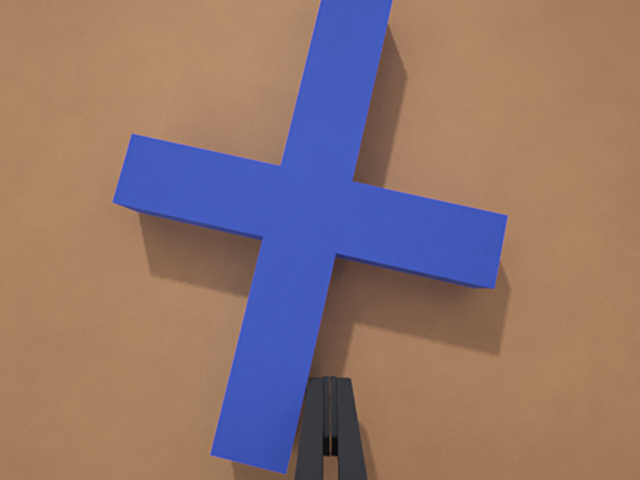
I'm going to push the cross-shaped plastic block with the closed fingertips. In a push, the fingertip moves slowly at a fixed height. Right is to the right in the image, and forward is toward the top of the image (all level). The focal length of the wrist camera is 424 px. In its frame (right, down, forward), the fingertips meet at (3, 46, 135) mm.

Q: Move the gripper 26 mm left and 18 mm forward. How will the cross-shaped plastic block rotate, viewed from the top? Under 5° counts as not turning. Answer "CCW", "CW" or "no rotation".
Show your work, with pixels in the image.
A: The push goes from (329, 386) to (250, 327).
In the image, it goes mostly left.
The center of mass is at (309, 213).
The push's line passes below the center of mass.
Pushing left, below the center of mass, turns it clockwise.
Answer: CW

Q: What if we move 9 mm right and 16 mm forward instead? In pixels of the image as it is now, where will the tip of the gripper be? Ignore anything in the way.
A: (358, 334)

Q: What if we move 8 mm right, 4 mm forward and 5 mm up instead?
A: (357, 376)
